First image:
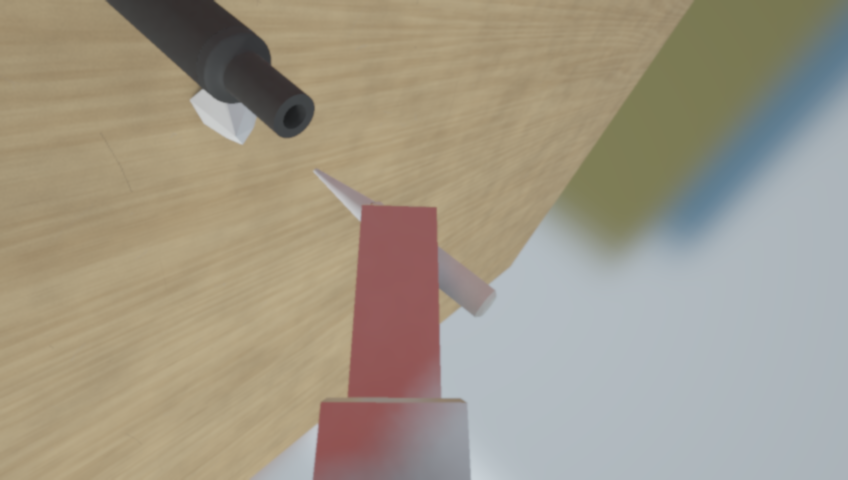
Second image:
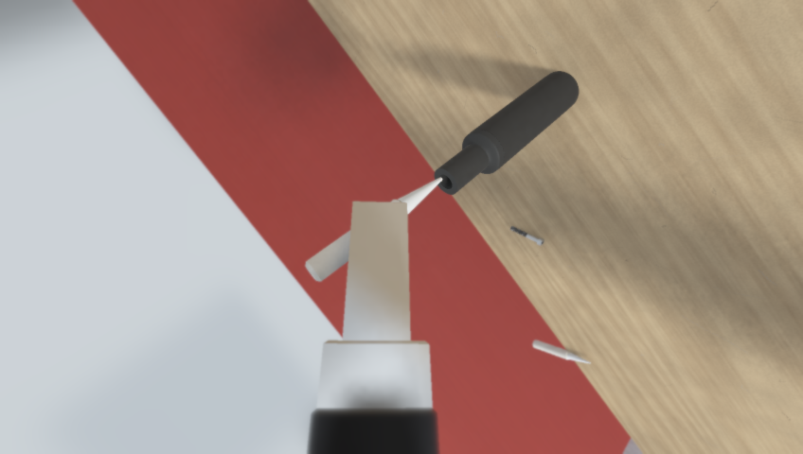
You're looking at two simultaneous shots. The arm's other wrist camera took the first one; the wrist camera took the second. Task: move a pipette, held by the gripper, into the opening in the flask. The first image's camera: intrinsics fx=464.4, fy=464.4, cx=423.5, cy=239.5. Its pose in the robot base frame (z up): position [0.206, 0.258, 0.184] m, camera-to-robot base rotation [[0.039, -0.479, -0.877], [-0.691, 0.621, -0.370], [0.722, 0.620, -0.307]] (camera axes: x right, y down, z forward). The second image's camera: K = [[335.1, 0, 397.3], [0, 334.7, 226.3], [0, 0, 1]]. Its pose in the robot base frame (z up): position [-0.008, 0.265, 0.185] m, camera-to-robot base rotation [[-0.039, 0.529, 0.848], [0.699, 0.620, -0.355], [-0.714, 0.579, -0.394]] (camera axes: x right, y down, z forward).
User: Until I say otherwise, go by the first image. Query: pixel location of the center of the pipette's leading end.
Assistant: (315, 170)
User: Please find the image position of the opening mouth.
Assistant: (294, 116)
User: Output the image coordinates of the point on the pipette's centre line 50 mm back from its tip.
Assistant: (448, 274)
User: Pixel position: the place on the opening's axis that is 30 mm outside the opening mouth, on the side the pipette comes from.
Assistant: (369, 180)
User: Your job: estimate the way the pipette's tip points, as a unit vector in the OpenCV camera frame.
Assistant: [-0.75, -0.58, 0.31]
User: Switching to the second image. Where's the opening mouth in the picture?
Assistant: (445, 181)
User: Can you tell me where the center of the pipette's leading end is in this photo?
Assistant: (441, 178)
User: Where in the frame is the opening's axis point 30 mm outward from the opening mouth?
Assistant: (398, 219)
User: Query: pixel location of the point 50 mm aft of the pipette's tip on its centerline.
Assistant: (342, 250)
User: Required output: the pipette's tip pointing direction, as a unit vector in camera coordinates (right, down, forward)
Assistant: [0.75, -0.56, 0.36]
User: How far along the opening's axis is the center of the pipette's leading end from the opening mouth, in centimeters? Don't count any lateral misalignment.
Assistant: 0.93 cm
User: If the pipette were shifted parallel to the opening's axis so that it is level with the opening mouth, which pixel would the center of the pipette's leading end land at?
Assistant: (455, 167)
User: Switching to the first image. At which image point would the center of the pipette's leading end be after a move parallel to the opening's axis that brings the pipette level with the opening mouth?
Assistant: (295, 152)
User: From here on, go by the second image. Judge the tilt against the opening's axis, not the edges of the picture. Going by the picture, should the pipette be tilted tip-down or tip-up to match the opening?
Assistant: tip-up
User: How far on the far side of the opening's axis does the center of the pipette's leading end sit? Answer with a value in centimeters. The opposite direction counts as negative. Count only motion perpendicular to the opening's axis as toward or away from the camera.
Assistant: -1.26
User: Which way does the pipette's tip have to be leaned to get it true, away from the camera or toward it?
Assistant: Away
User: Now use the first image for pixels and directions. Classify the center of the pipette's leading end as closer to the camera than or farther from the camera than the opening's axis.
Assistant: farther
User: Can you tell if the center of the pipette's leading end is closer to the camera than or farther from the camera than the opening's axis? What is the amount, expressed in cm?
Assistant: farther, 1.03 cm
